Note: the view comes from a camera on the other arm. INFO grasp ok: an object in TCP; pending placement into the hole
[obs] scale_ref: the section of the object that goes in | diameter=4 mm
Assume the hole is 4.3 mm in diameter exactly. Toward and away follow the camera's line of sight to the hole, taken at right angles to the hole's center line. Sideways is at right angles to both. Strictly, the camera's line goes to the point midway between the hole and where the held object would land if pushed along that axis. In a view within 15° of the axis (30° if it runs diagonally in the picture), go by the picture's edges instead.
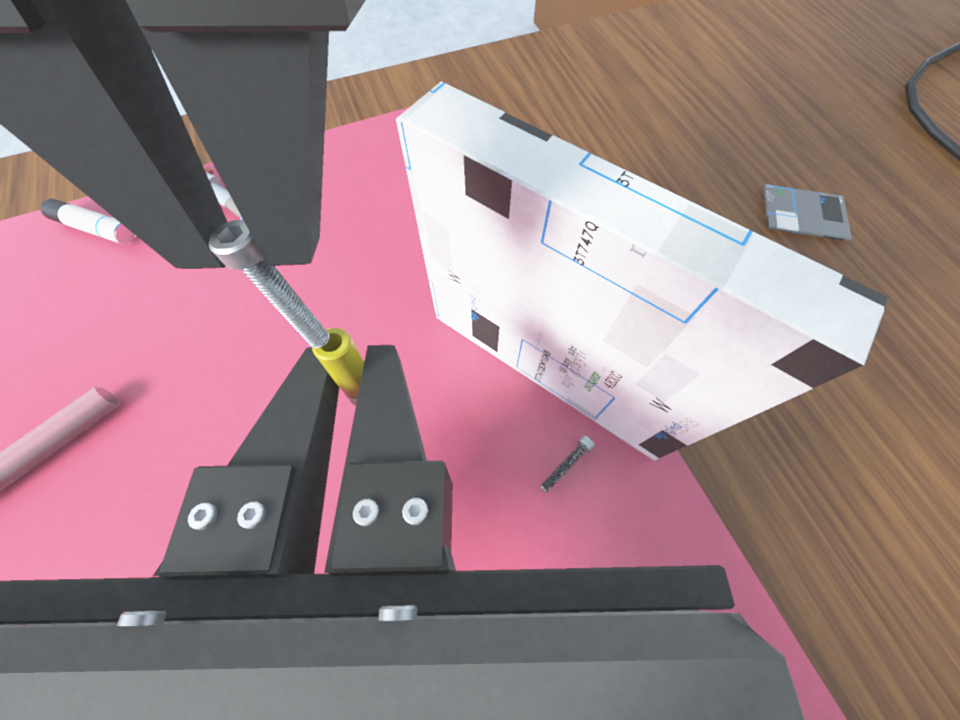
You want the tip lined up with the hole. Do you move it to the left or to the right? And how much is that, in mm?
right, 1.4 mm
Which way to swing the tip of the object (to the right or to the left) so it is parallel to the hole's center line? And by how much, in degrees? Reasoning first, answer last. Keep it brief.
Tip at (319,339)
20 mm back along its center line: (258,267)
If it were straight, that would be at (269,265)
The difference has a component of 10.1 px to the left
At about 7.3 px/mm, that's 10.1 / 7.3 = 1.4 mm
Its tail end leans asin(1.4 / 20) = 4° that way, so its tip points to the right
Answer: left, 4°
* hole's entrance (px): (331,342)
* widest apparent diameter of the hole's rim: 24 px
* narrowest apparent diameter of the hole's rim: 18 px
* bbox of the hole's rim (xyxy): [319, 333, 342, 352]
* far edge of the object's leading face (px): (315,332)
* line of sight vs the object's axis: 42°
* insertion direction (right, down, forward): [0.02, 0.50, 0.87]
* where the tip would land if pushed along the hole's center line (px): (321,342)
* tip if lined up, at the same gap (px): (328,339)
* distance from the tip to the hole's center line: 1.7 mm
